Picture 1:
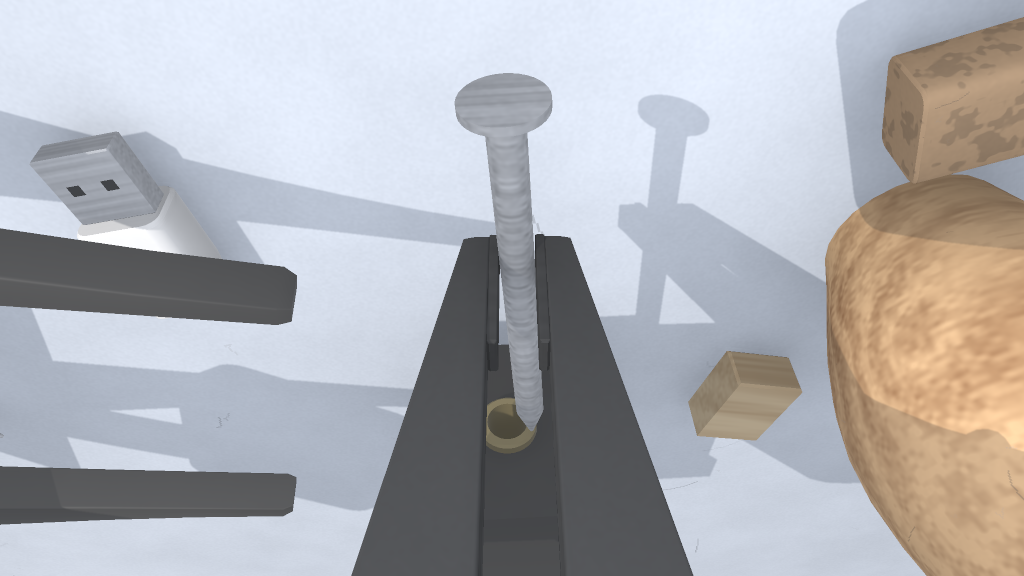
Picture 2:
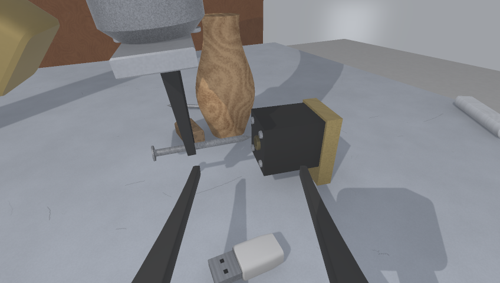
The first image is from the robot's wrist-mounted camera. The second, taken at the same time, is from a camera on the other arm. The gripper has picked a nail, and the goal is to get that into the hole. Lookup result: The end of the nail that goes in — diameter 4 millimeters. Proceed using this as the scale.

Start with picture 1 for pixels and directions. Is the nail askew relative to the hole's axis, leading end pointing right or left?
right
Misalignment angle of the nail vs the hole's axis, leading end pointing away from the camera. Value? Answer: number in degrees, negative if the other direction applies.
0
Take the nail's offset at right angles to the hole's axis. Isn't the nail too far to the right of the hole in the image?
Yes
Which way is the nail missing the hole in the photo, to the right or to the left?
It's missing it to the right.
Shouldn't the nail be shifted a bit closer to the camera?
No
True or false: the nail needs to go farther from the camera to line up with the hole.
True
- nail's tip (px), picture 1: [531, 429]
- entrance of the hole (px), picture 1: [507, 421]
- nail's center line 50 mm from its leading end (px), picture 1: [508, 164]
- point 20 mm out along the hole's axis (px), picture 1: [504, 342]
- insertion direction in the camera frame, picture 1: [0.01, 0.67, 0.74]
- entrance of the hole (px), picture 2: [255, 143]
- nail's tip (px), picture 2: [251, 136]
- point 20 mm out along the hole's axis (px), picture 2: [222, 147]
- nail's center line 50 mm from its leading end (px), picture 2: [166, 151]
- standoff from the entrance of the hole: 1.8 mm
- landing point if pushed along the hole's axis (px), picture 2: [254, 136]
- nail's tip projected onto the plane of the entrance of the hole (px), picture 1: [531, 435]
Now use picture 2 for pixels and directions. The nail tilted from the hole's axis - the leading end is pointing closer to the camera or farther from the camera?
farther
